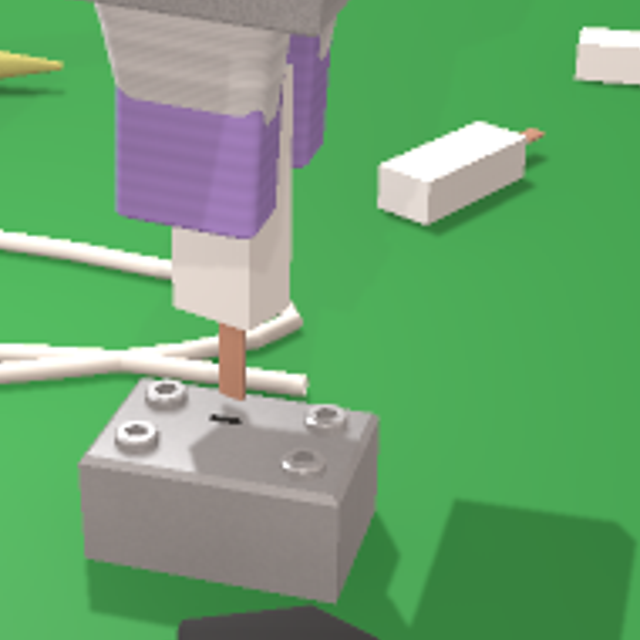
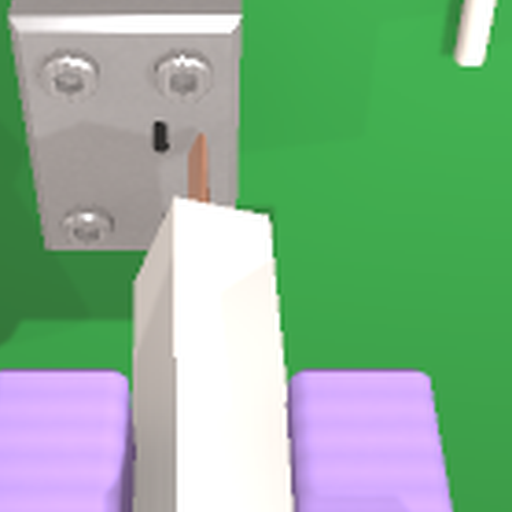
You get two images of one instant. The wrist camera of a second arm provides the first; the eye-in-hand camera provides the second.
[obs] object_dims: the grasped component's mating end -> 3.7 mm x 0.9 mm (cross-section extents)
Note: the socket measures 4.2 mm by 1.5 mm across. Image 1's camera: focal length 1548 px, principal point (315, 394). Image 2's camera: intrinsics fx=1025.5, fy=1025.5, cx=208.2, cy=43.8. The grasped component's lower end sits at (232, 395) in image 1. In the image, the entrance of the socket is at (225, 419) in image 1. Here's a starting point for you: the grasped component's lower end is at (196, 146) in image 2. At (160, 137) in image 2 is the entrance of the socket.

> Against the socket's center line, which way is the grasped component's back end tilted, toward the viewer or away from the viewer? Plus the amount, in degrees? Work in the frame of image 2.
0 deg

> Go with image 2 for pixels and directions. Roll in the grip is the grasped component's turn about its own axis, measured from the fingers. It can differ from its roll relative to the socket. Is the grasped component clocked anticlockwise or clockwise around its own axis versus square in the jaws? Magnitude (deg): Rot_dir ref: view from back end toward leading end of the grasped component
Clockwise, 19 deg
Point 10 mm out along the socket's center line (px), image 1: (223, 347)
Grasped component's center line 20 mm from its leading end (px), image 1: (231, 246)
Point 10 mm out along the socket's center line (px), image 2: (156, 218)
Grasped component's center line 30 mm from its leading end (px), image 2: (207, 447)
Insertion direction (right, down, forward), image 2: [0.00, -0.64, 0.77]
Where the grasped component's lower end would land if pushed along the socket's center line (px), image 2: (197, 136)
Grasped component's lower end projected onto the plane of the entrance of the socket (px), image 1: (232, 405)
